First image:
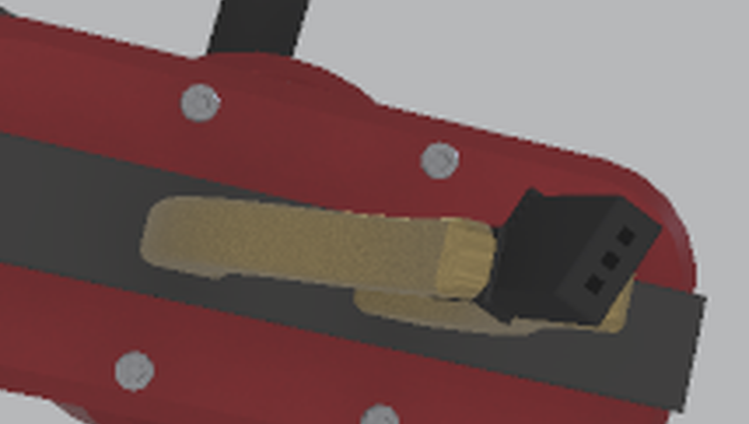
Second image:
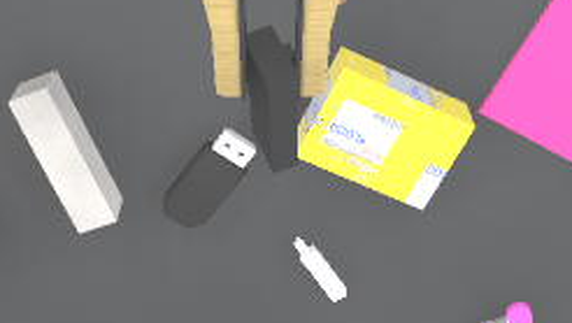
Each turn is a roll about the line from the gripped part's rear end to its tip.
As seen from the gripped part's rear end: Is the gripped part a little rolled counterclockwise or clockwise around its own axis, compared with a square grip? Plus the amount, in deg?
22.4° counterclockwise
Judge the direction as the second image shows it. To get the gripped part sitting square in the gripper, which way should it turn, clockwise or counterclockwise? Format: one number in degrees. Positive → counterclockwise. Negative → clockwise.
-22.4
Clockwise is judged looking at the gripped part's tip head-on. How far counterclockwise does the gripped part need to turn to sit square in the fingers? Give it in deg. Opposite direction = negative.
22.4
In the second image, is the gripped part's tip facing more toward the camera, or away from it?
Away
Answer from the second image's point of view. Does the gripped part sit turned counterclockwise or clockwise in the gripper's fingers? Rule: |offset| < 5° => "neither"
Counterclockwise
